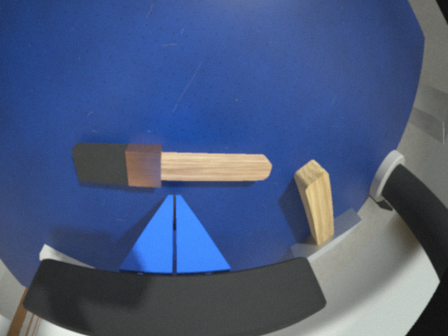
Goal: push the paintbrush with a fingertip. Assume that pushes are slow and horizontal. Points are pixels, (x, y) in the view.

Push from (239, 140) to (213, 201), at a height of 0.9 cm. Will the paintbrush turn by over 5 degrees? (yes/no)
yes
